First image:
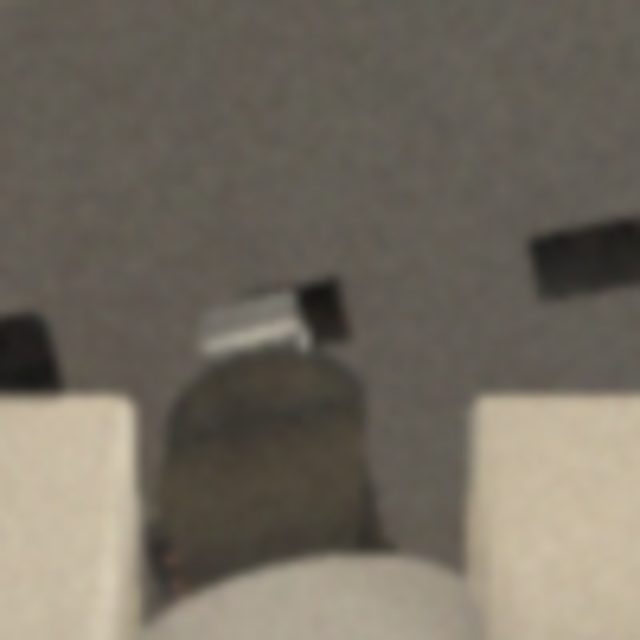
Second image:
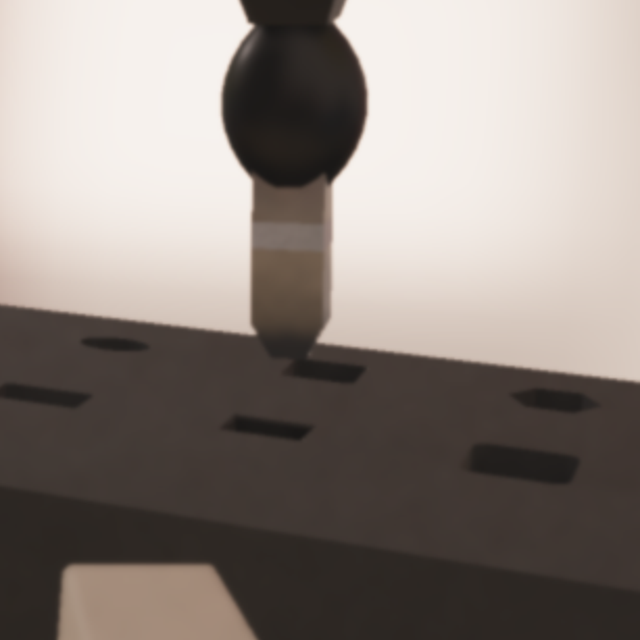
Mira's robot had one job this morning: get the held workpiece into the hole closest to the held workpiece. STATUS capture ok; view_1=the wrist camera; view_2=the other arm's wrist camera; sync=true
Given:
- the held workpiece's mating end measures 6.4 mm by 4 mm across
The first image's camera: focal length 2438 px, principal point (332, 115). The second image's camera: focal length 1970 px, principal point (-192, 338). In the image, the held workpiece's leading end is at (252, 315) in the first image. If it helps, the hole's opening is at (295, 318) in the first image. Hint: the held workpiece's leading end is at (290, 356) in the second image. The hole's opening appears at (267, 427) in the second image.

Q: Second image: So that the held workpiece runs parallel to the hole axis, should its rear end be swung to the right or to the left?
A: right
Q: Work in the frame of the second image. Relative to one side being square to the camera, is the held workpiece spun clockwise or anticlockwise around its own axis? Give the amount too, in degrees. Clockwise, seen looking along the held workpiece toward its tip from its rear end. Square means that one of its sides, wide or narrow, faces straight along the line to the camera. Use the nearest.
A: clockwise, 11.7°
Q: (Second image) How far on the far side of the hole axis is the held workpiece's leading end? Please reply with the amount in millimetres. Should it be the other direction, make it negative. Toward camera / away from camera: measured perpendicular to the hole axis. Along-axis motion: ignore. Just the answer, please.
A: -3.9
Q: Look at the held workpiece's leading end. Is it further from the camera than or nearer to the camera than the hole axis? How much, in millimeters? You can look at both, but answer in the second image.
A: nearer, 3.9 mm
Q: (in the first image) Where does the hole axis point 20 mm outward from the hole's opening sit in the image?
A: (297, 413)
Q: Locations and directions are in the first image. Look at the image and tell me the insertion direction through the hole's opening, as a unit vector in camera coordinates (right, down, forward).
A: [-0.02, -0.23, 0.97]
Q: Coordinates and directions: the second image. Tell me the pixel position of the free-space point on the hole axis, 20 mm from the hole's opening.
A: (281, 216)
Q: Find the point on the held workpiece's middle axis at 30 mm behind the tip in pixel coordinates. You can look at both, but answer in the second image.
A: (294, 21)
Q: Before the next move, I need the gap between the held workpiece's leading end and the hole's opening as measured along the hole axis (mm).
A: 8.0 mm
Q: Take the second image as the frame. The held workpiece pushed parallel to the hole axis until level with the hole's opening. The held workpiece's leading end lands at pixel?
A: (284, 441)
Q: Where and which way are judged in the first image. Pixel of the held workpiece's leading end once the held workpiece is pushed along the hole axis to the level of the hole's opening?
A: (253, 281)
